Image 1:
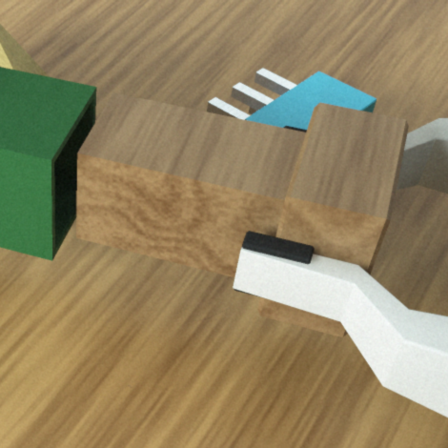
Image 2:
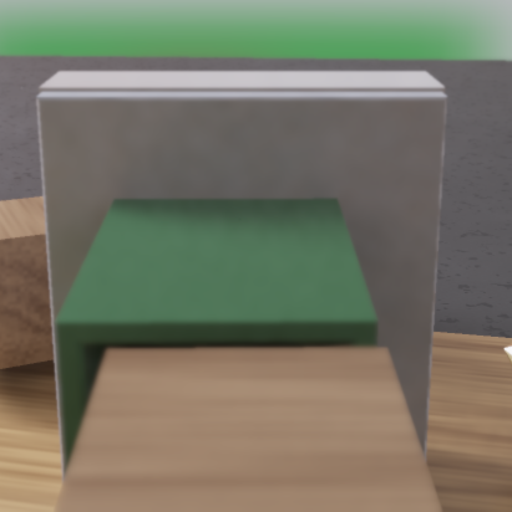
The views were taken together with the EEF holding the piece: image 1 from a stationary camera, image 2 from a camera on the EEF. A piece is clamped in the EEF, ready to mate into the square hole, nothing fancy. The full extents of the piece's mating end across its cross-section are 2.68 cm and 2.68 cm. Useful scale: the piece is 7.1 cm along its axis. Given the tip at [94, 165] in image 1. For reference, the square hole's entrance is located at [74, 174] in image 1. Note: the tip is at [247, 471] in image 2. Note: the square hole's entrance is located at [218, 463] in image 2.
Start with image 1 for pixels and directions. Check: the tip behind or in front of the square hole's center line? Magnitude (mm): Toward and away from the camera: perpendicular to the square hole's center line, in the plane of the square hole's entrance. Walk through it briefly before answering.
Image 1: tip at [94, 165], square hole at [74, 174]
Image 2: tip at [247, 471], square hole at [218, 463]
Let g be the gap along the axis, d the offset away from image 1's camera, and s the offset downward in image 1
s ≈ -3.4 mm
In image 1 it looks 4.6 mm out along the axis: 0.96 g + 0.26 d = 4.6
In image 2 it looks 3.0 mm across the axis (right is positive): 0.81 d - 0.59 s = 3.0
Solving: g = 4.5 mm, d = 1.2 mm
Final answer: 1.2 mm behind
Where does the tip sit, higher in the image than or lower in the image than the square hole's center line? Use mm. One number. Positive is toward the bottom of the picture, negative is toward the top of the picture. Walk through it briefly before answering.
Tip at [94, 165], square hole at [74, 174]
Gap along the axis ≈ 4.4 mm
Pushed straight in, it lands at [78, 162]
Its miss has a component of 13.3 px toward the top of the picture
Scale that way ≈ 3.96 px/mm
Offset = 13.3 / 3.96 = 3.4 mm
Final answer: -3.4
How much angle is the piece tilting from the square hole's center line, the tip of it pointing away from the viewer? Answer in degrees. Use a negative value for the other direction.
0
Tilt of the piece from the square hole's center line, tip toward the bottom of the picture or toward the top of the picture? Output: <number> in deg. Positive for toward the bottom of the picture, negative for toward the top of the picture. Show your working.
Tip at [94, 165]
50 mm back along its center line: [288, 210]
If it were straight, that would be at [288, 210]
The difference has a component of 0.2 px toward the top of the picture
At about 4.2 px/mm, that's 0.2 / 4.2 = 0.0 mm
Its tail end leans asin(0.0 / 50) = 0° that way
Final answer: 0
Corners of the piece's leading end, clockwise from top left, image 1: [113, 92], [109, 176], [76, 237], [77, 153]
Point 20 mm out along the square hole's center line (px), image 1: [148, 192]
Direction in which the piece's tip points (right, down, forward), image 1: [-0.94, -0.26, 0.23]
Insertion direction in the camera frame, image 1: [-0.94, -0.27, 0.23]
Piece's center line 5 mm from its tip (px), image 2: [248, 500]
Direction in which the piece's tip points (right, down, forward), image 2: [-0.02, -0.29, 0.96]
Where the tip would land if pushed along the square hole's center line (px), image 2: [247, 447]
